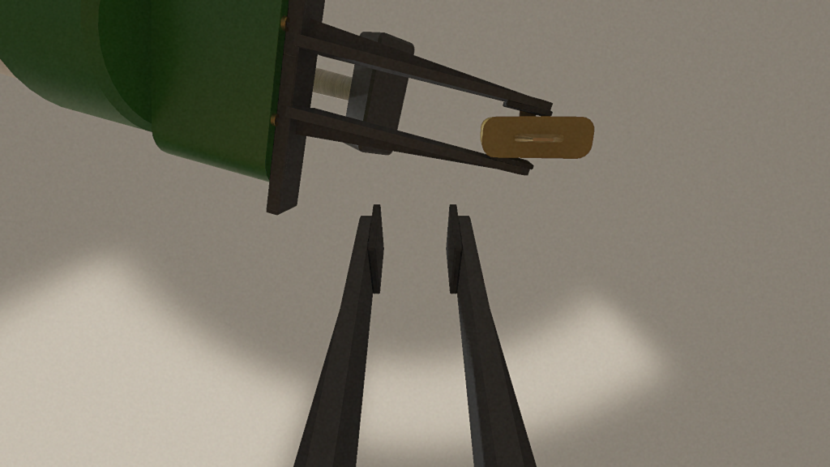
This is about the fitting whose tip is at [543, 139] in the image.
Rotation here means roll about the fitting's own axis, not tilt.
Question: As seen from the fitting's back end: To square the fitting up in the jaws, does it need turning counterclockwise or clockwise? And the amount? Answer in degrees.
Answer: Counterclockwise, 14°

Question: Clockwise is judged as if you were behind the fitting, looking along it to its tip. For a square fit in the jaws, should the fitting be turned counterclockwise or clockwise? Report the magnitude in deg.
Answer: Counterclockwise, 14°

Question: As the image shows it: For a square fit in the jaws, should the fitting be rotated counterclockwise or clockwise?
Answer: Clockwise
